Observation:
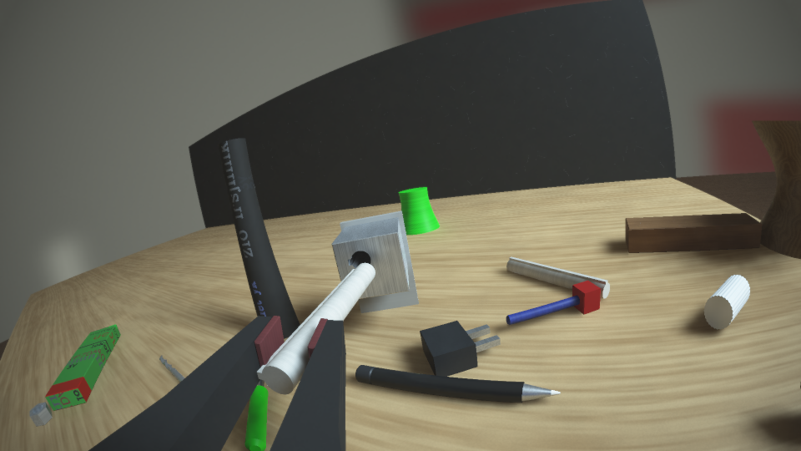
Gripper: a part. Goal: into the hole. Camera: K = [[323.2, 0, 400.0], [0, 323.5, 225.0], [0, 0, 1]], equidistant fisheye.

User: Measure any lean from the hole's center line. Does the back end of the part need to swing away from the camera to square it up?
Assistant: No
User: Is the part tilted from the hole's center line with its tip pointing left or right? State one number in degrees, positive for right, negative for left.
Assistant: +10
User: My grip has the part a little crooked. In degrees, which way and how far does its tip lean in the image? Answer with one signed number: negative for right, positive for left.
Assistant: -10°
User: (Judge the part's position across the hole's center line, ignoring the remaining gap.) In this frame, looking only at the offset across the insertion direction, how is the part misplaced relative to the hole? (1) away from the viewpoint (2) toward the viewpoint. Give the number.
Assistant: 1
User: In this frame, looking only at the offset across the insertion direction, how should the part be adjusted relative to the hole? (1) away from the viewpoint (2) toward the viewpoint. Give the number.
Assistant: 2
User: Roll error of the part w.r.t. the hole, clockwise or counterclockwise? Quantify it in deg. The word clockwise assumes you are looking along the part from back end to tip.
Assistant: 10° clockwise
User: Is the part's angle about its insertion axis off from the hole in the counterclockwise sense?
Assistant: No.
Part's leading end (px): [365, 272]
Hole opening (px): [360, 260]
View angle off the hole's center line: 19°
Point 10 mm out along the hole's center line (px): [358, 266]
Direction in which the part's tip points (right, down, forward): [0.18, -0.21, 0.96]
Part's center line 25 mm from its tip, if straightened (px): [359, 293]
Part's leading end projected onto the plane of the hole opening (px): [368, 264]
